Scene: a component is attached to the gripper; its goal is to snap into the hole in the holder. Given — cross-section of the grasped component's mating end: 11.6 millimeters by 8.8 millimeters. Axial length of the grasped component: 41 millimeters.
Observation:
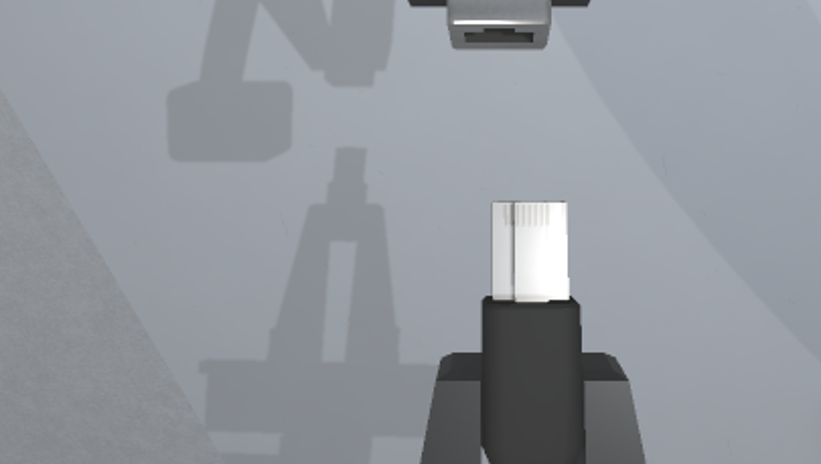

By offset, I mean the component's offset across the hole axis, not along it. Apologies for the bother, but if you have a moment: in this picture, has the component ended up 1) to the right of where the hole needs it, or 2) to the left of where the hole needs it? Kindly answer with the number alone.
1

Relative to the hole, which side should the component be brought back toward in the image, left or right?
Left

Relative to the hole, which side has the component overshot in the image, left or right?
Right

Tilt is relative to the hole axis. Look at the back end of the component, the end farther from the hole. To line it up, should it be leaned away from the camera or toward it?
Toward it

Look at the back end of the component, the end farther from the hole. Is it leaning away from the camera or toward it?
Away

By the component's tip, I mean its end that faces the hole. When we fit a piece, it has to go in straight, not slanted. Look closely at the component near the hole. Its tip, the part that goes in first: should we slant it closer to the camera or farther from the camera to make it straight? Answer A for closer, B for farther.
B
